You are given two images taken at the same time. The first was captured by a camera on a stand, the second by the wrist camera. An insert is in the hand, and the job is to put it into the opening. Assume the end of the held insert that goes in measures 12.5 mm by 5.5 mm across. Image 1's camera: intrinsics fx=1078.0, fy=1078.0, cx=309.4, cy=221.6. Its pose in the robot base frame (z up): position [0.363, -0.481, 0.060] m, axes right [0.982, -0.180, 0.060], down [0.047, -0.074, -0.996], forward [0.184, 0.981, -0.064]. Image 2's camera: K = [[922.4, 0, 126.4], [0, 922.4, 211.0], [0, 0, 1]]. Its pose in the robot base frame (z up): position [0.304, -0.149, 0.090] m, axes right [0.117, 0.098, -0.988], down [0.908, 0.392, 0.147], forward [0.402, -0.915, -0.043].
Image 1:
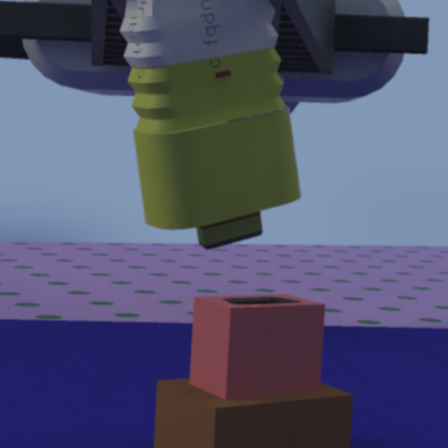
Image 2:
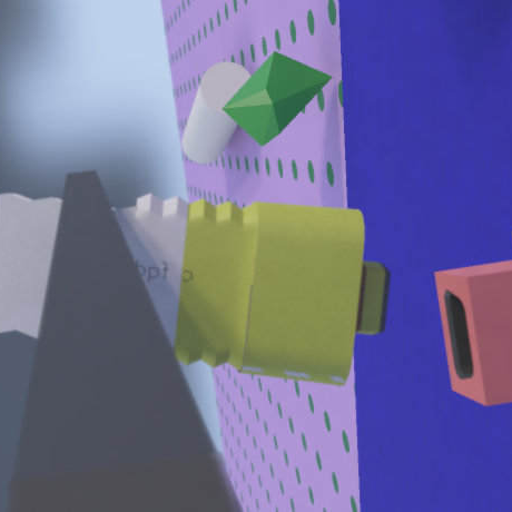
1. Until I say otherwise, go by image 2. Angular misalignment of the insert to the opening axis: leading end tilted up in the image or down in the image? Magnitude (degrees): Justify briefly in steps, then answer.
Leading end at [383, 300]
50 mm back along its center line: [88, 269]
If it were straight, that would be at [89, 345]
The difference has a component of 75.7 px up in the image
At about 5.99 px/mm, that's 75.7 / 5.99 = 12.6 mm
Its back end leans asin(12.6 / 50) = 15° that way, so its leading end points down in the image
Answer: Down, 15°
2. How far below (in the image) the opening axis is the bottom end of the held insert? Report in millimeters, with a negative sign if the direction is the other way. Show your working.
Leading end at [383, 300], opening at [459, 336]
Gap along the axis ≈ 11.7 mm
Pushed straight in, it lands at [451, 289]
Its miss has a component of 46.9 px up in the image
Scale that way ≈ 6.03 px/mm
Offset = 46.9 / 6.03 = 7.8 mm
Answer: -7.8
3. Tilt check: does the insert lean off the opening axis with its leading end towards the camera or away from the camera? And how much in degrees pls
Towards, 1°
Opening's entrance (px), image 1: [259, 300]
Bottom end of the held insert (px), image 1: [228, 240]
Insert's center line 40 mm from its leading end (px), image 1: [199, 24]
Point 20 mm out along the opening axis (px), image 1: [265, 196]
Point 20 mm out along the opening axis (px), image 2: [342, 354]
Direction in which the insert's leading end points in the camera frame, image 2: [0.99, 0.10, -0.02]
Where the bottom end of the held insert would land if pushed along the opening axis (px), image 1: [225, 302]
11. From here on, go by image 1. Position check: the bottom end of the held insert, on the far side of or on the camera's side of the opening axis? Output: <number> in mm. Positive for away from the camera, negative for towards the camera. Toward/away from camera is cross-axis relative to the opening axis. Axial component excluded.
-4.3
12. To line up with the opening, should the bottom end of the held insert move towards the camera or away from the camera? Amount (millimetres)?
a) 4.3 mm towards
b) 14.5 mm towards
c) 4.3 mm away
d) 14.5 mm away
c
